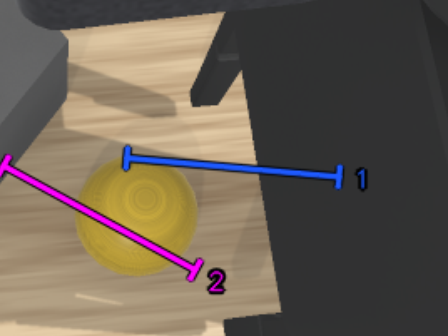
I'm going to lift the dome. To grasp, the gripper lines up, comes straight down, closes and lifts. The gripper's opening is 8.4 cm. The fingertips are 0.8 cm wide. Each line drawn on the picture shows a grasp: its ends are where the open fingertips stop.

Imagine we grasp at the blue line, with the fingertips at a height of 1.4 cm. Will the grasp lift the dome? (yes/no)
no
